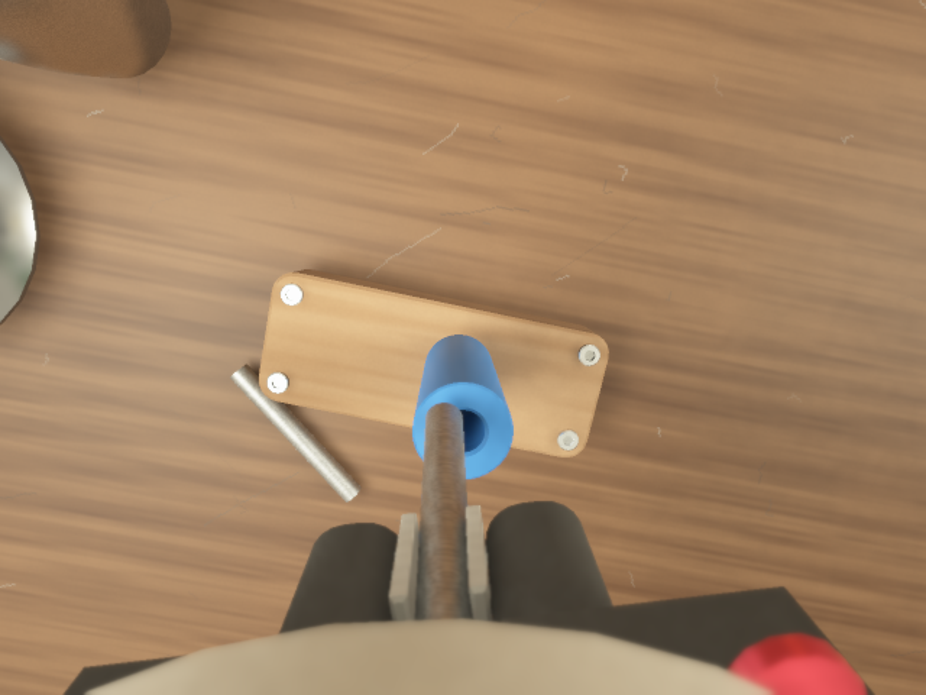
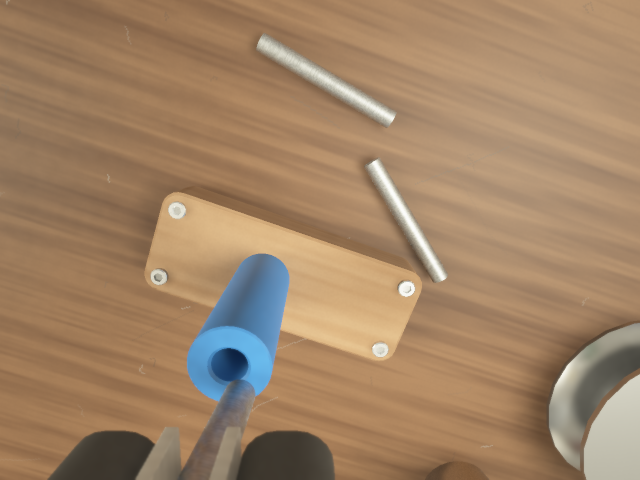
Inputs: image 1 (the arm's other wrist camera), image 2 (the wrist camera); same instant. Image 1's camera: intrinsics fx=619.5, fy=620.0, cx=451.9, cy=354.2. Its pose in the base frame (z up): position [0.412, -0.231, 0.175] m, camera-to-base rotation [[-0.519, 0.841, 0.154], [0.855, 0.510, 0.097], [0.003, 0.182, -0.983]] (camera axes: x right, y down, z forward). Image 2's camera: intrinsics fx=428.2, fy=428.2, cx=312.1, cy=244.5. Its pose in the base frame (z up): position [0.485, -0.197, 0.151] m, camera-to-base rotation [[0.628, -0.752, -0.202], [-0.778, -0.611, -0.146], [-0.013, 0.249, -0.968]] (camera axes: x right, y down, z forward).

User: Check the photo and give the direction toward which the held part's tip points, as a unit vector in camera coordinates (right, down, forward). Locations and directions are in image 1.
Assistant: [-0.01, -0.39, 0.92]
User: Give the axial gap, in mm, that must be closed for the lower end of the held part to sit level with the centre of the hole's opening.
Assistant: 3.8 mm
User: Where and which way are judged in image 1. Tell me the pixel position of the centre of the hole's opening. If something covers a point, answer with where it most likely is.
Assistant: (462, 432)
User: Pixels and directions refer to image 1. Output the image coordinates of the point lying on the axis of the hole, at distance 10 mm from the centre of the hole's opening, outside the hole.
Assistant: (464, 452)
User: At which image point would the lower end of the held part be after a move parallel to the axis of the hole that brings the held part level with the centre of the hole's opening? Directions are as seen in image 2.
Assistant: (243, 383)
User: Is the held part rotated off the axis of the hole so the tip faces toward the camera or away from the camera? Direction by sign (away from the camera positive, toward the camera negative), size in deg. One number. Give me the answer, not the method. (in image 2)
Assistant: 12.0
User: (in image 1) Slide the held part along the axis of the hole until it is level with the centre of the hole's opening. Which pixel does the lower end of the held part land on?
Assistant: (444, 412)
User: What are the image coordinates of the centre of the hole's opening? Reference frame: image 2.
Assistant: (229, 366)
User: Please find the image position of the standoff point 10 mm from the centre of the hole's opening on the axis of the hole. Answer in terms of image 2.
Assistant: (217, 395)
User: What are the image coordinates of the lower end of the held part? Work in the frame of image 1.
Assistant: (444, 419)
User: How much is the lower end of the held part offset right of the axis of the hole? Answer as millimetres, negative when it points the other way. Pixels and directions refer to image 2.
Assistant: 3.8
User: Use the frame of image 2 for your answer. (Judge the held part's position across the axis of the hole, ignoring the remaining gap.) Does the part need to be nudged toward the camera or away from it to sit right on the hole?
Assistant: Toward it
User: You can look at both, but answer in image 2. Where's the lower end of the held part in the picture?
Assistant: (239, 394)
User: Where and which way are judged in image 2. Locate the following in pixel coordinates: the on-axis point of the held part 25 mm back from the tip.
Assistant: (210, 464)
